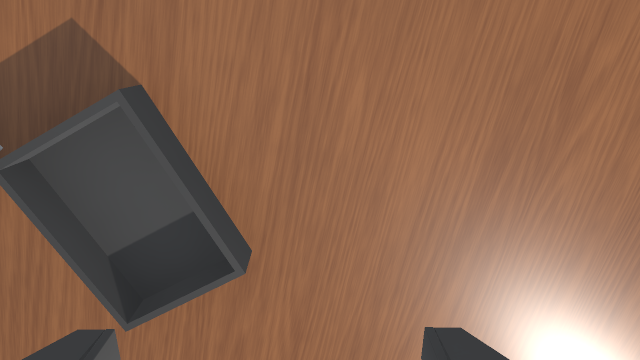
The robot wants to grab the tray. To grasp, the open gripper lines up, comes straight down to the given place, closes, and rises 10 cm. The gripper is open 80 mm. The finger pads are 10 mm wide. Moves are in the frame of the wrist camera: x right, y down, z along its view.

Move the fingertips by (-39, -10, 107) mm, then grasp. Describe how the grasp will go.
It's held firmly, and lifts cleanly.
